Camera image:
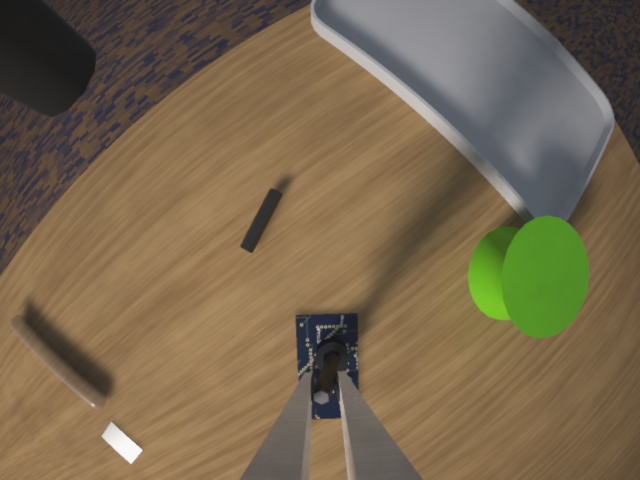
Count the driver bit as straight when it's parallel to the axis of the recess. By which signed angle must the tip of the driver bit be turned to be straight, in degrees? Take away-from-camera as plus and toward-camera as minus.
+7°

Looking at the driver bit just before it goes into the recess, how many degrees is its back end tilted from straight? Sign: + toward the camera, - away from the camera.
-7°

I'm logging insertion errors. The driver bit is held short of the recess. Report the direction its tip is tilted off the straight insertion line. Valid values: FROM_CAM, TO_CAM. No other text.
TO_CAM

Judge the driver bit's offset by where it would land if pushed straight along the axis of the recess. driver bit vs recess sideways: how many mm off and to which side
0.9 mm, right

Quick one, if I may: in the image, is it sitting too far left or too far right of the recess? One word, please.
right

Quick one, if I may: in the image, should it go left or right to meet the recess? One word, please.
left

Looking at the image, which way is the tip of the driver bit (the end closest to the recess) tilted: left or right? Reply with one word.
right

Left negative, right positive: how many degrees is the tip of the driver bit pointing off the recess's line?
12°

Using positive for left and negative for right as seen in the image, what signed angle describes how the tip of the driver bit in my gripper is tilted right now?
-12°
